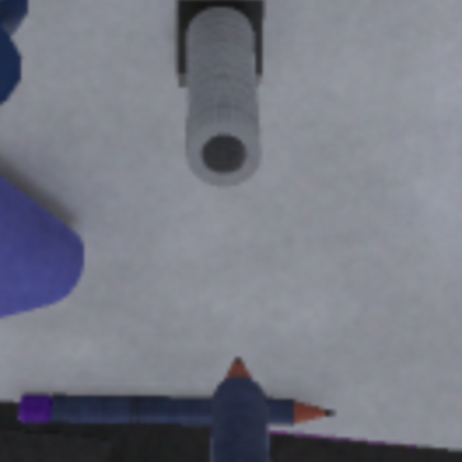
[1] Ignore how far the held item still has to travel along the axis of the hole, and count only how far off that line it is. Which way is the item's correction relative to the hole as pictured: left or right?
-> Left
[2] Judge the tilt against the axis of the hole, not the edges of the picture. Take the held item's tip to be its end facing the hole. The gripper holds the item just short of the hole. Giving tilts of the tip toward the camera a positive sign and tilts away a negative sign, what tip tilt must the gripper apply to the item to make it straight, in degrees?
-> +18°
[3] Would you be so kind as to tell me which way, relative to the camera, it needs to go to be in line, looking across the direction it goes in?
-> Away from the camera
